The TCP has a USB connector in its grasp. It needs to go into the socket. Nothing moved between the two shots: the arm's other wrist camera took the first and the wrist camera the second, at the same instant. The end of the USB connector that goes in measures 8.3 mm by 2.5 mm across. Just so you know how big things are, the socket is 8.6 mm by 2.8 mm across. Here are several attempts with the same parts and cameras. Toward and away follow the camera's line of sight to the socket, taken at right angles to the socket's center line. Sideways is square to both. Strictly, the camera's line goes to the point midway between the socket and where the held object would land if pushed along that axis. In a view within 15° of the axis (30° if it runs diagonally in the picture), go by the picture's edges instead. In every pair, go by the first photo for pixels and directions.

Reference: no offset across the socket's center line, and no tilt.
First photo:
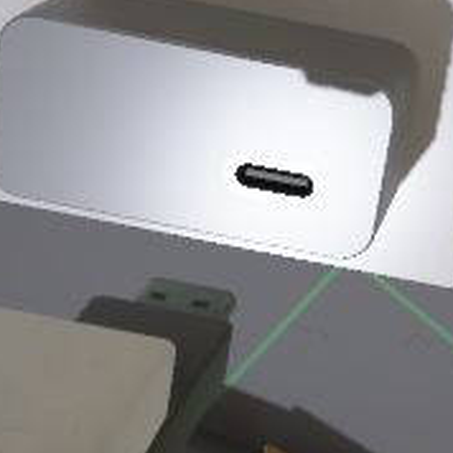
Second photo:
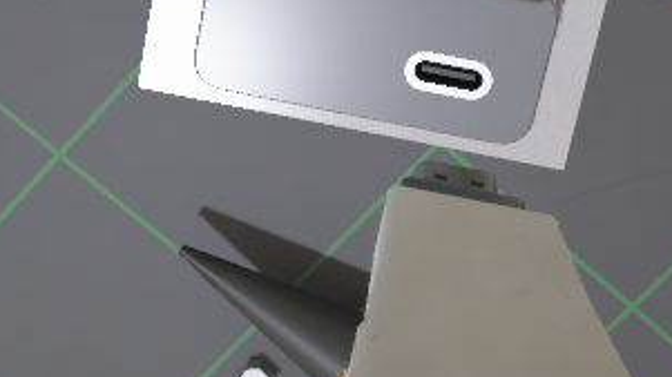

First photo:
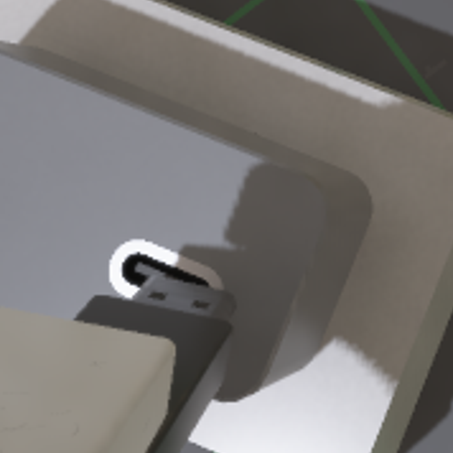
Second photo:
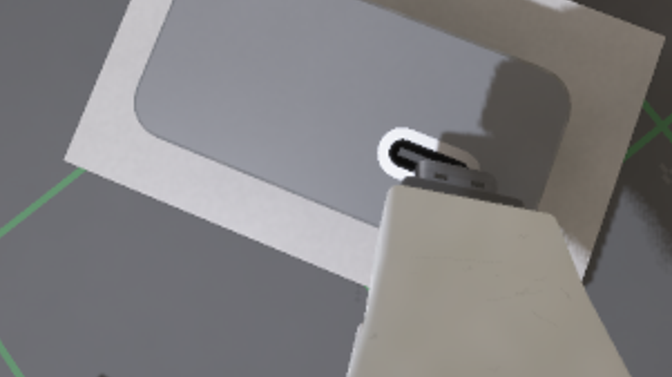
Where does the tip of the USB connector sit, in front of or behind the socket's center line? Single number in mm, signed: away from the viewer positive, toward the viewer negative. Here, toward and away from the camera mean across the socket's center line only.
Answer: -2

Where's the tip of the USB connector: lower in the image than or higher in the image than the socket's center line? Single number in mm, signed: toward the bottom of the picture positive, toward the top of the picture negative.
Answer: 2

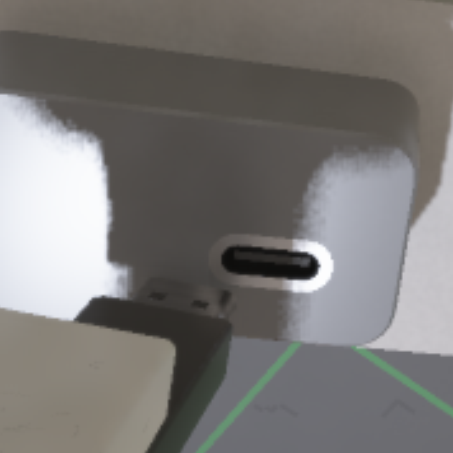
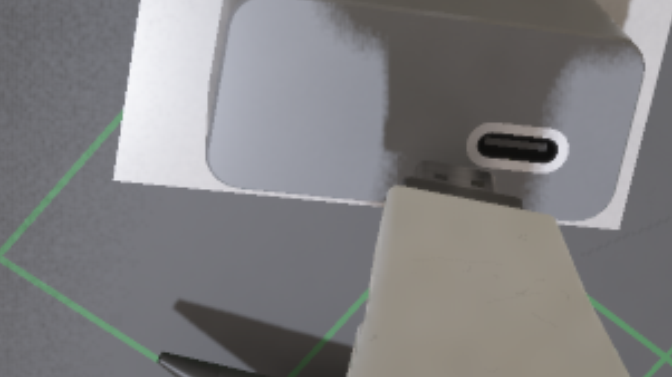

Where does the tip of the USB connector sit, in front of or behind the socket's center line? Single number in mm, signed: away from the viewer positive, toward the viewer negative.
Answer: 4

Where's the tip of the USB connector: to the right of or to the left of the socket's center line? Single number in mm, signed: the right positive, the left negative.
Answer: -6

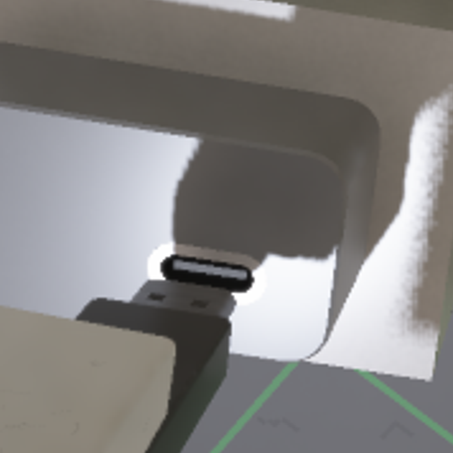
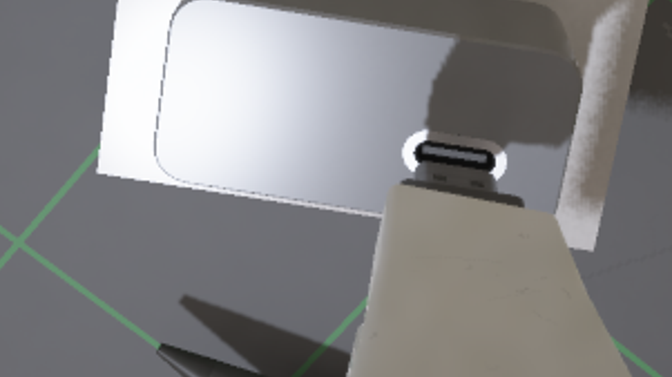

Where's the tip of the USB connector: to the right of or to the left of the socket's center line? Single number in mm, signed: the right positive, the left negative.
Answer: 0

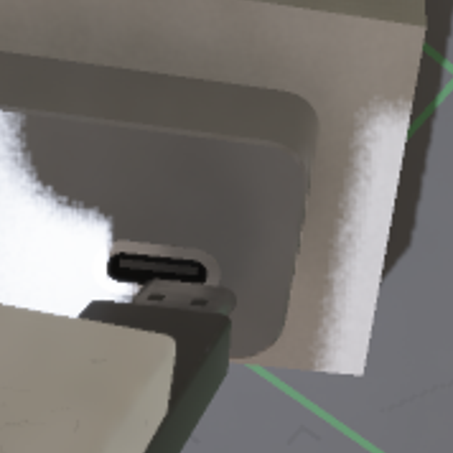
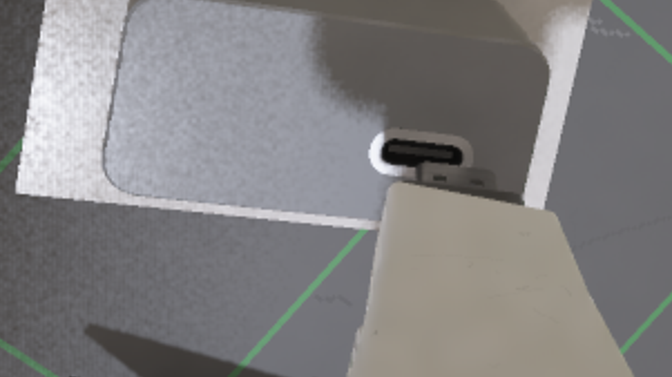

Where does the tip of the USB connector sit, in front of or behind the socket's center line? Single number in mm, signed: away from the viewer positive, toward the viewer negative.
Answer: 0

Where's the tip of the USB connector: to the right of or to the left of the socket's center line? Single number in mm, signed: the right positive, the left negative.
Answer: 3
